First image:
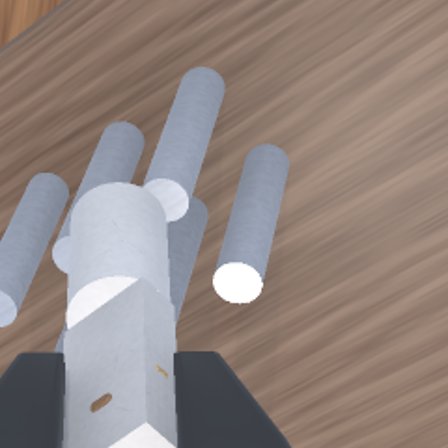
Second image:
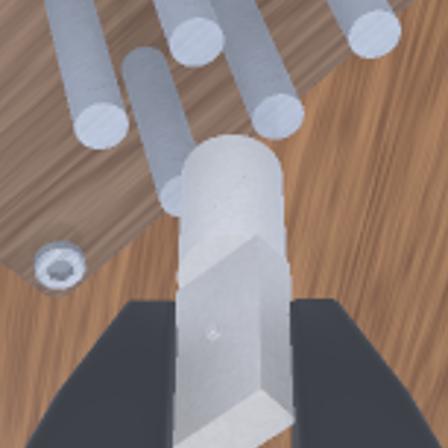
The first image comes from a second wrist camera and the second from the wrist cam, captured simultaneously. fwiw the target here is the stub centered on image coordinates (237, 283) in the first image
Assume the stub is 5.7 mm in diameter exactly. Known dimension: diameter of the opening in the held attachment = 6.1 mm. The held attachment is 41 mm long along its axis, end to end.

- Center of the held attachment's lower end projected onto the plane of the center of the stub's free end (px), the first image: (120, 216)
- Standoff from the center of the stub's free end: 1.2 mm
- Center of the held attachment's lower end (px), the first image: (118, 222)
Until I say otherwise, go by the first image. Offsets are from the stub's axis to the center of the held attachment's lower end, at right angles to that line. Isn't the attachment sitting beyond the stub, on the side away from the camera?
No
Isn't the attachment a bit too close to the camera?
Yes
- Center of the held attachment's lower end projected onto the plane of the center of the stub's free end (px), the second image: (229, 169)
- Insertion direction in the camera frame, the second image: [-0.20, -0.59, 0.78]
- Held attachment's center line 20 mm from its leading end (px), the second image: (232, 288)
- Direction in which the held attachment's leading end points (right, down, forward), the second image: [0.00, -0.59, 0.81]
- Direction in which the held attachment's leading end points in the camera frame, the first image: [0.00, -0.59, 0.81]
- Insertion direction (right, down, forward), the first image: [0.20, -0.56, 0.80]
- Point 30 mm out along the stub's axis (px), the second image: (148, 302)
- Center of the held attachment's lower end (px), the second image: (232, 175)
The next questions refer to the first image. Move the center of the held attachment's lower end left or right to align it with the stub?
Right
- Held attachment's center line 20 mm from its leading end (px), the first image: (118, 327)
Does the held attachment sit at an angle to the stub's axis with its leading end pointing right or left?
Left
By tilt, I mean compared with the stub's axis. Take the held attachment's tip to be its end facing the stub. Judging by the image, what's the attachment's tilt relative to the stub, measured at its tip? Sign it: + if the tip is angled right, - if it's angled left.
-11°
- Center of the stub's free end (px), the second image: (101, 126)
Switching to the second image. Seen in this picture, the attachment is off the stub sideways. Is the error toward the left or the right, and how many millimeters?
Toward the right, 11.6 mm
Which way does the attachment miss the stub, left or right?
right
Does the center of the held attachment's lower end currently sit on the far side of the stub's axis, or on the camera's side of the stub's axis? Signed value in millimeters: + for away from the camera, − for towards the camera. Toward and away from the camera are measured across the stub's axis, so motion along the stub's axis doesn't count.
10.3
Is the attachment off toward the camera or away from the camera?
away from the camera
